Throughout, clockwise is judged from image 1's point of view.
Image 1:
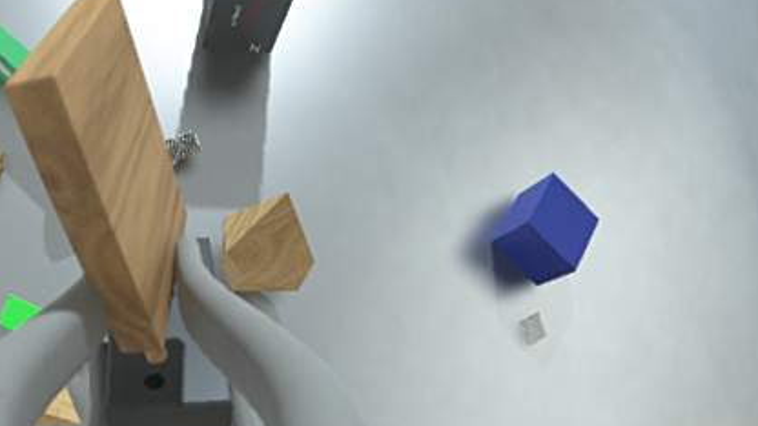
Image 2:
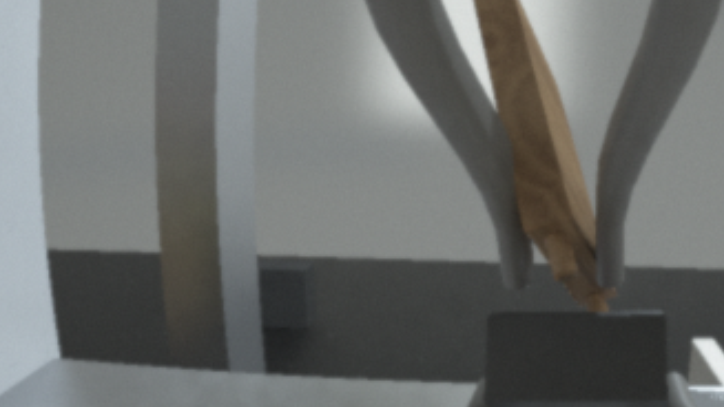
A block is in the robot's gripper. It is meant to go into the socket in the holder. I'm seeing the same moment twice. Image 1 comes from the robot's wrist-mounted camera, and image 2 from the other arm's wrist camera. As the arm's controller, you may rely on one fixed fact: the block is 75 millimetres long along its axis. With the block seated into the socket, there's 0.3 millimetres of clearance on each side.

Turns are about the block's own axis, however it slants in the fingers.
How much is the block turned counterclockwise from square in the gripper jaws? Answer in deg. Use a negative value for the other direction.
-10.2
